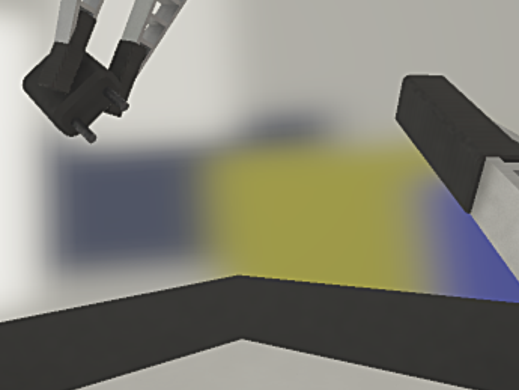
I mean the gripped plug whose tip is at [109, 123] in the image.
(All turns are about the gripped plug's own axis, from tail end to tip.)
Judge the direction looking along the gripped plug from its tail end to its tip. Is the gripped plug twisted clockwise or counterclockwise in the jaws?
counterclockwise
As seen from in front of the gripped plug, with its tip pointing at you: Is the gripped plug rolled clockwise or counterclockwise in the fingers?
clockwise
